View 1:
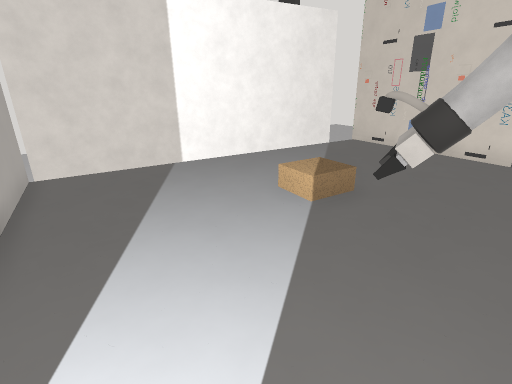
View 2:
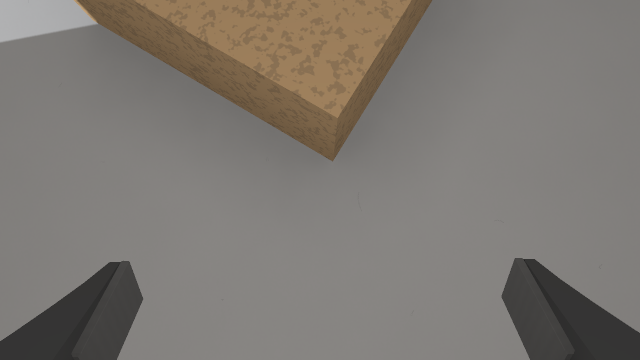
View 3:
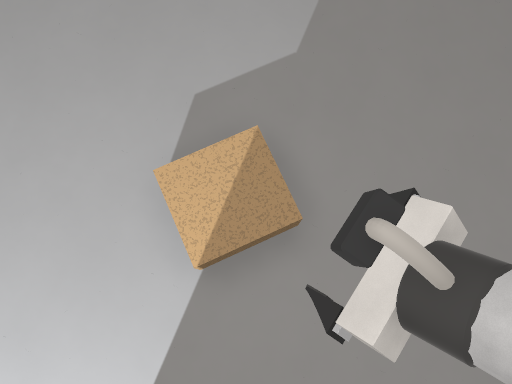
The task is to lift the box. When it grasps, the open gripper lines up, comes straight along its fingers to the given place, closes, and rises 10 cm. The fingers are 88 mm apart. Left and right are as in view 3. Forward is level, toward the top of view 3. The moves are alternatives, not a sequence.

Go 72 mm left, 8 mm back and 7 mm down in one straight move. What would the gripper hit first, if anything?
The box

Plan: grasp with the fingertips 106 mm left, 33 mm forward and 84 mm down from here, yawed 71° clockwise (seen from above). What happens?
A finger hits the table on the way in.
